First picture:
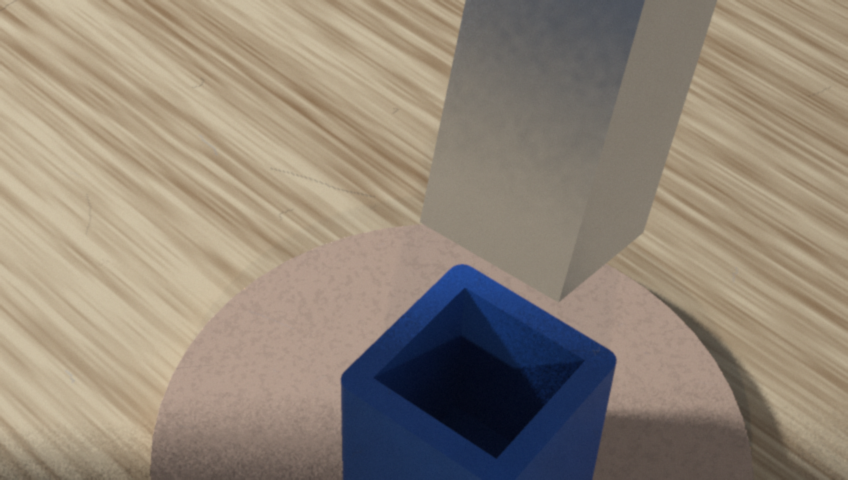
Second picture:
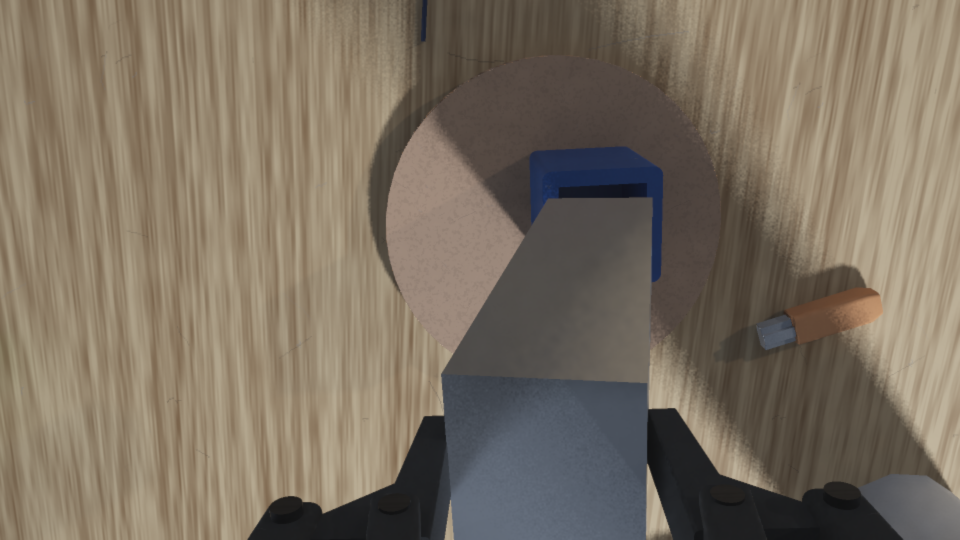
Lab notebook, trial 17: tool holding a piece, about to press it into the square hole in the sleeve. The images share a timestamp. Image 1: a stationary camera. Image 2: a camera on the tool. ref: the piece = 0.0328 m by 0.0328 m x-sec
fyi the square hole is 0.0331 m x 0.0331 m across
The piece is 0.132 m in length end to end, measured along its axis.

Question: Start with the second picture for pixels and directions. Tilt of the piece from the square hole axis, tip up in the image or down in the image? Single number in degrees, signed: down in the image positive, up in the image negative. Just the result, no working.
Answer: -1.3
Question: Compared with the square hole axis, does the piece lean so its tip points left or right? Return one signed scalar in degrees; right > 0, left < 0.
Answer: 13.7
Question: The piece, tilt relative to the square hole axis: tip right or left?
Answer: Right
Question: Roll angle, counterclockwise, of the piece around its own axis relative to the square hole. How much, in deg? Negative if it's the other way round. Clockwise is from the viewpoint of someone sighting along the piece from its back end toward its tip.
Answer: 0.4
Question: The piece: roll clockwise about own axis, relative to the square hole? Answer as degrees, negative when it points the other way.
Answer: -0.4
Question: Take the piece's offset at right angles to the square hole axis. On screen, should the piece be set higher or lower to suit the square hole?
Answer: lower
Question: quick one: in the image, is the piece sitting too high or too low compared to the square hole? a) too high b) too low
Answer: a
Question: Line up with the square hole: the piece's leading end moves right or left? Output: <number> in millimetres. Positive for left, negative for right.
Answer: -8.5
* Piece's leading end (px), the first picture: (533, 227)
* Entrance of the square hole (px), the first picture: (479, 369)
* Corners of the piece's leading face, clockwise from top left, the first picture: (419, 222), (511, 160), (643, 232), (558, 302)
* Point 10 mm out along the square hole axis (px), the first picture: (482, 340)
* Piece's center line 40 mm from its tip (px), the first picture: (578, 54)
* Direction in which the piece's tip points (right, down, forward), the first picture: [-0.17, 0.79, 0.59]
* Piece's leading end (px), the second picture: (599, 247)
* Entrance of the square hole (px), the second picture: (602, 228)
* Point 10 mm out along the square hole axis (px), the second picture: (607, 234)
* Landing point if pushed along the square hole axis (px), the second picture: (580, 218)
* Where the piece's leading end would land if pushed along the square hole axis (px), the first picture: (517, 355)
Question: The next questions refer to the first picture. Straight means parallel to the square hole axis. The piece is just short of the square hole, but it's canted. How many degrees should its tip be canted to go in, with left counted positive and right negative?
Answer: -6.5°
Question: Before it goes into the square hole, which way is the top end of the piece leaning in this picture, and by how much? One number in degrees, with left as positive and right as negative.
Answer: -6.5°
